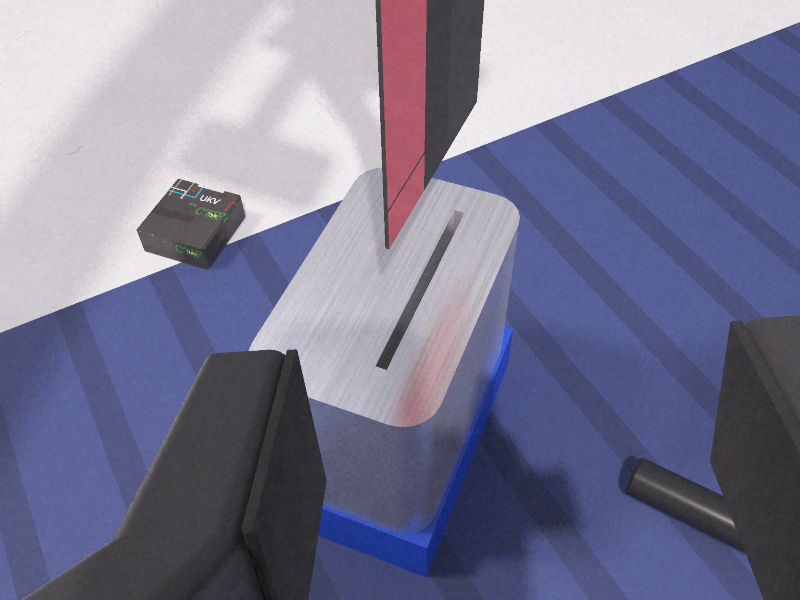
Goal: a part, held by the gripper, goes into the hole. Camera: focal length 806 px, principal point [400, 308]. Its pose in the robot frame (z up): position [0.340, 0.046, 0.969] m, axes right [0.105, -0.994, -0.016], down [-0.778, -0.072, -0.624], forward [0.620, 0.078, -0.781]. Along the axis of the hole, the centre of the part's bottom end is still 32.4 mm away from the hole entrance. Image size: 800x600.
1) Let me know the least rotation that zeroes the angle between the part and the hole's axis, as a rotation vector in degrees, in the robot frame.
[0, 0, 0]

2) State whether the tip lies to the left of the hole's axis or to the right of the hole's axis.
right

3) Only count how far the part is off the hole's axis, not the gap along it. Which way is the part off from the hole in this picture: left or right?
right

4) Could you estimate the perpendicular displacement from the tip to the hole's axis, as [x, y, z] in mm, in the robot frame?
[-7.0, 1.9, 0.0]

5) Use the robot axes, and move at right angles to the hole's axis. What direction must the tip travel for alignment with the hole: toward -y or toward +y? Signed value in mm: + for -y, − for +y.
-2

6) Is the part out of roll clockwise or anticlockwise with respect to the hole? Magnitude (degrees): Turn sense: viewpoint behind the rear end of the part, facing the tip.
1.4° clockwise

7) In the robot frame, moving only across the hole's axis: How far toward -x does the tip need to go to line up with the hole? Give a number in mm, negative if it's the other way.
7

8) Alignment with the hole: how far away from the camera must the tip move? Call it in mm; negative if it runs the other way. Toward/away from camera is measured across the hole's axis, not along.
-7

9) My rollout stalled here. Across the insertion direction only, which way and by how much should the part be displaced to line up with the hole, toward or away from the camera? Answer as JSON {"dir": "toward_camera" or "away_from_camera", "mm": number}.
{"dir": "toward_camera", "mm": 7}
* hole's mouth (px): [423, 283]
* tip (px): [434, 169]
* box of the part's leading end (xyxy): [387, 104, 475, 245]
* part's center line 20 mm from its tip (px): [436, 97]
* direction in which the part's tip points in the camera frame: [0.01, 0.62, 0.78]
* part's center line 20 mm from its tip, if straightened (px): [436, 97]
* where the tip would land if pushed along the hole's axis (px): [432, 263]
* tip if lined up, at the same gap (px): [424, 190]
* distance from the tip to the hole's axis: 7 mm
